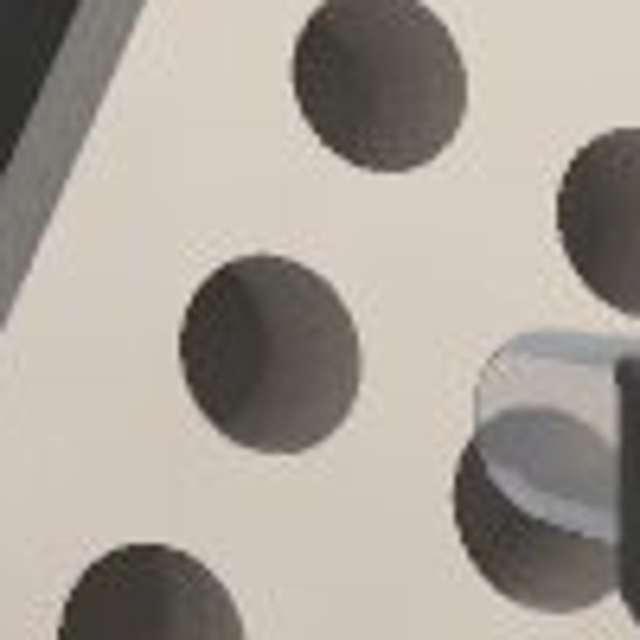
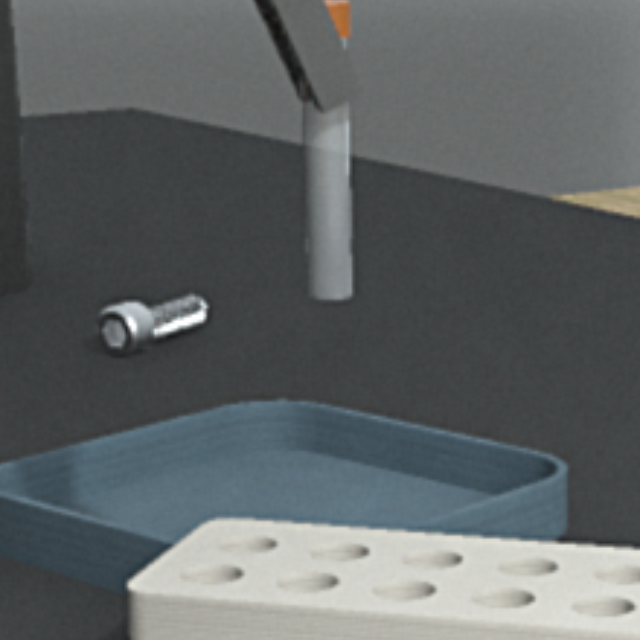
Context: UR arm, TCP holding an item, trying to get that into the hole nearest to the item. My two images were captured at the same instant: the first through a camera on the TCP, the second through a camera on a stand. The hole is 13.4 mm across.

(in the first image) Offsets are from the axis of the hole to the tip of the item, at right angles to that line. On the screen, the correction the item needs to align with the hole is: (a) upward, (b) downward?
(a) upward
